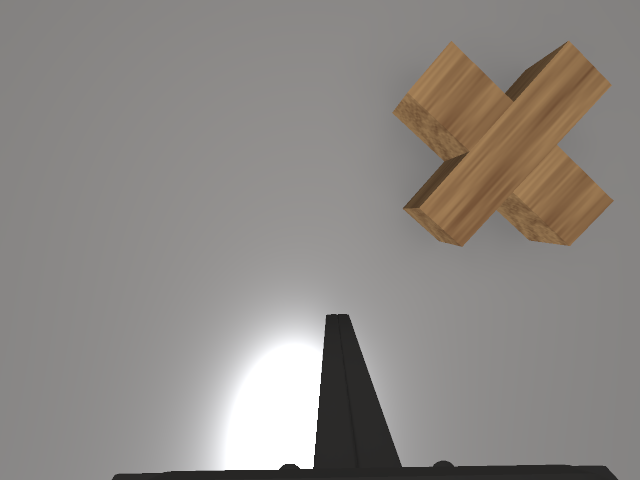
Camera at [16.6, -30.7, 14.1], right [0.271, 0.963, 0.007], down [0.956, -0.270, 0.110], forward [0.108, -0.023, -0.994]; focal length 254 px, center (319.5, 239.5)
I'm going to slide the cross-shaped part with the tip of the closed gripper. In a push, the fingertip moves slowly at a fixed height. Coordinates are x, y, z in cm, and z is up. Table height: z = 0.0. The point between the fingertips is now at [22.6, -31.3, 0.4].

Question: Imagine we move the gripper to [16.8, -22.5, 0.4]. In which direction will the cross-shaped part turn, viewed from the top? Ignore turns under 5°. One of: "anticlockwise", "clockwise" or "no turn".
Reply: no turn

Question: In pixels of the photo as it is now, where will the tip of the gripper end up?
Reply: [469, 171]

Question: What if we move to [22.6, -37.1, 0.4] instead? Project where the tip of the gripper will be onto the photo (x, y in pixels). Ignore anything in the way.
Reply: [238, 344]

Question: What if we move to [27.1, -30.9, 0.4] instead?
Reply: [363, 387]

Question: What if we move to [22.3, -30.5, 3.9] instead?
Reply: [359, 340]

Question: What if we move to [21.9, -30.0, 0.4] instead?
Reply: [357, 299]
